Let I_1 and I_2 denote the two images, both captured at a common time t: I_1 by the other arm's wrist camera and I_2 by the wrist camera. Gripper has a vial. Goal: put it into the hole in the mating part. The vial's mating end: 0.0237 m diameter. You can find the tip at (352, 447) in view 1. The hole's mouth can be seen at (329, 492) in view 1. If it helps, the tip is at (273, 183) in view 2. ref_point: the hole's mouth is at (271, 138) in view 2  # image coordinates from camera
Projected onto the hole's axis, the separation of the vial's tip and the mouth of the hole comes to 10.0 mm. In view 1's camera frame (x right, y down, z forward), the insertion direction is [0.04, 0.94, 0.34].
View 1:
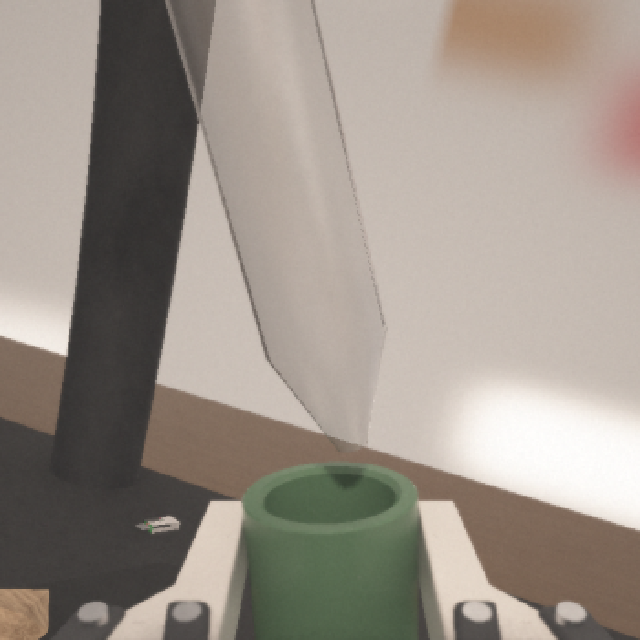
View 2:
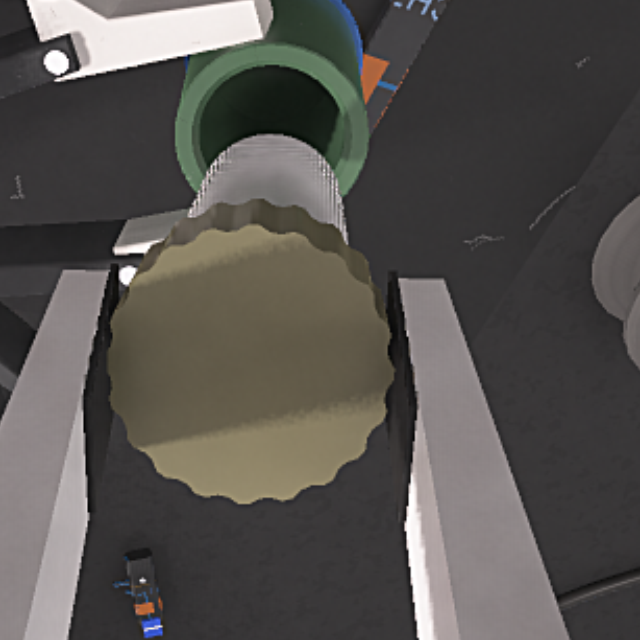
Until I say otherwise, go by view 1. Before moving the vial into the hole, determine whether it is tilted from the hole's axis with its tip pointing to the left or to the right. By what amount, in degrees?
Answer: Right, 11°
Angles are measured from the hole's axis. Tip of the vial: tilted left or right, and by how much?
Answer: Right by 11°
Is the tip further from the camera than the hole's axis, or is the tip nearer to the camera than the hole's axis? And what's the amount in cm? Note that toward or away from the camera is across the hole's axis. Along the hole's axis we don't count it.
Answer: Nearer, 0.10 cm
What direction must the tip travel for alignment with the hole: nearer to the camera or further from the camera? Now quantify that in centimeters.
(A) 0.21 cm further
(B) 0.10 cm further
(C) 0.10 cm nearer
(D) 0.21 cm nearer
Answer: B
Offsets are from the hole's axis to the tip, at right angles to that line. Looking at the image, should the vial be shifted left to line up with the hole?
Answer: Yes
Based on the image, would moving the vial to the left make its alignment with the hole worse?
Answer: No
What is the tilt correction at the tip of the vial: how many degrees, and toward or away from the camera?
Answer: 2° away from the camera
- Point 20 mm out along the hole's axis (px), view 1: (324, 398)
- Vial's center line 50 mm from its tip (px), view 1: (286, 185)
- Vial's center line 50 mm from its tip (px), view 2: (265, 242)
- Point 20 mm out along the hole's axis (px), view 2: (270, 177)
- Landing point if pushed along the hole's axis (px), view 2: (273, 164)
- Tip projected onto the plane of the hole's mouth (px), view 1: (354, 493)
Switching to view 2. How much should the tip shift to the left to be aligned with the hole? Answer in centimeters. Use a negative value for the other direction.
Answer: 0.05
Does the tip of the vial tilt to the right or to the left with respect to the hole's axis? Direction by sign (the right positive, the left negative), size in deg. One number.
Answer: 1
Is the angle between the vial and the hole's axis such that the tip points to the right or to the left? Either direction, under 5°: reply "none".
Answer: none
